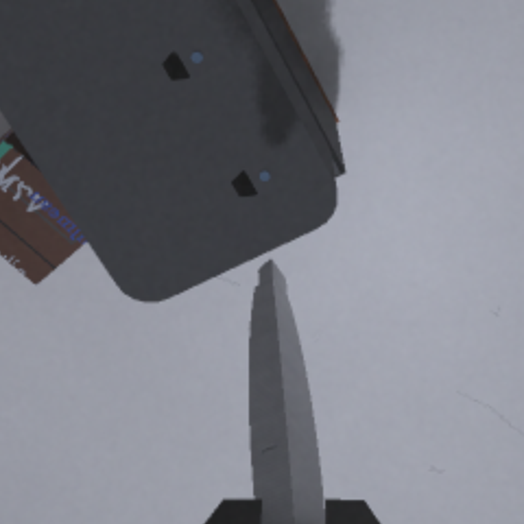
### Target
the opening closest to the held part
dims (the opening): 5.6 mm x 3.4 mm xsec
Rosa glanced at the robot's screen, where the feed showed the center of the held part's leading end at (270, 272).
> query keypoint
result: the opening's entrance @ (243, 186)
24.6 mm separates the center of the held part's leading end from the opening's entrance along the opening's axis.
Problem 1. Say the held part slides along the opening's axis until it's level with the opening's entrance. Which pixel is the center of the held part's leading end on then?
(270, 208)
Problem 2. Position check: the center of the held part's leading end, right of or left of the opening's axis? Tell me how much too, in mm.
right, 5.4 mm
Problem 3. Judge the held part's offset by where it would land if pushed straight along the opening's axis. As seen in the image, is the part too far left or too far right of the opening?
Too far right
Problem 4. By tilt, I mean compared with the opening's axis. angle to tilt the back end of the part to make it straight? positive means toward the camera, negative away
+10°
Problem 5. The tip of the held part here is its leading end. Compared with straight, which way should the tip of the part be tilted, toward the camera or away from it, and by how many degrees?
Away from the camera, 10°
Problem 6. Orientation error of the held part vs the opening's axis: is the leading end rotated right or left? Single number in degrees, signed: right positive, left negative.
-4
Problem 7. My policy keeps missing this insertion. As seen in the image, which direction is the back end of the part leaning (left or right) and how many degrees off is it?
Right, 4 degrees
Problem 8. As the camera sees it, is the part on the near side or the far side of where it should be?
the far side
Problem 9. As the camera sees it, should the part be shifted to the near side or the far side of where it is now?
the near side
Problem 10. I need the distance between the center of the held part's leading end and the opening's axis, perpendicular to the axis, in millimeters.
7.0 mm
